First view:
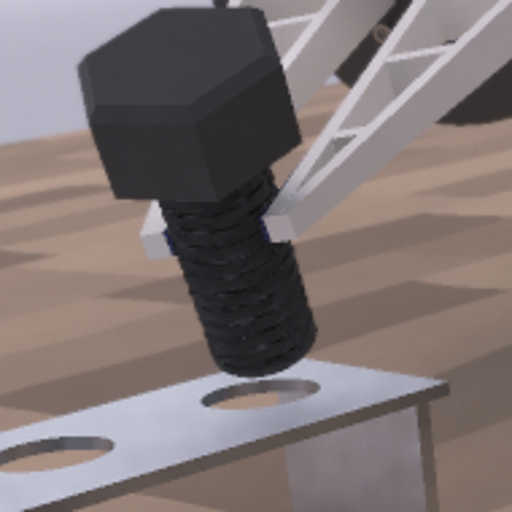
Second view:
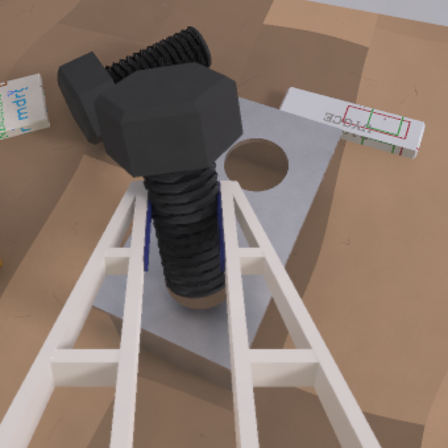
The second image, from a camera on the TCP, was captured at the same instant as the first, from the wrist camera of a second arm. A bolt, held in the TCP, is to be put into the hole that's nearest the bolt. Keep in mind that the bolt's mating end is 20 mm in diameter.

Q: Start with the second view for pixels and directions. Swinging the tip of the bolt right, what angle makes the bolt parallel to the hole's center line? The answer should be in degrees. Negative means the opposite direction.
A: -1

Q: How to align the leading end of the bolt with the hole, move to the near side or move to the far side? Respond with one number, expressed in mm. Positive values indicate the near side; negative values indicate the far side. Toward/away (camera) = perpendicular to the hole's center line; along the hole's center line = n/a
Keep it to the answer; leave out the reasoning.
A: -4.4

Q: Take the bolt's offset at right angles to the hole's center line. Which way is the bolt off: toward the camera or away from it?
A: Toward the camera, 4.4 mm.

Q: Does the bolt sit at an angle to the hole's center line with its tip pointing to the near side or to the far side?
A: near side

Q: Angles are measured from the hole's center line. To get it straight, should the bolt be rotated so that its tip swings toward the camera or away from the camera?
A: Away from the camera
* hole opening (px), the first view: (260, 393)
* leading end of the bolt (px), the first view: (264, 344)
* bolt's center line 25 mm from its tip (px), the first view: (229, 231)
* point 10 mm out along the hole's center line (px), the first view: (253, 338)
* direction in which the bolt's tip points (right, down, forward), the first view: [0.21, 0.68, 0.70]
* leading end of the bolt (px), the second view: (199, 277)
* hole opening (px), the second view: (200, 274)
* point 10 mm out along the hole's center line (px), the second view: (197, 259)
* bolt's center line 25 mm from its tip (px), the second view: (185, 202)
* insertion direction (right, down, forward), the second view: [0.09, 0.60, 0.79]
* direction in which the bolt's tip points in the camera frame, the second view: [0.17, 0.89, 0.42]
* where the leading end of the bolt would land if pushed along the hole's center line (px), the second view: (201, 288)
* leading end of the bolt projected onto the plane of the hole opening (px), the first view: (270, 387)
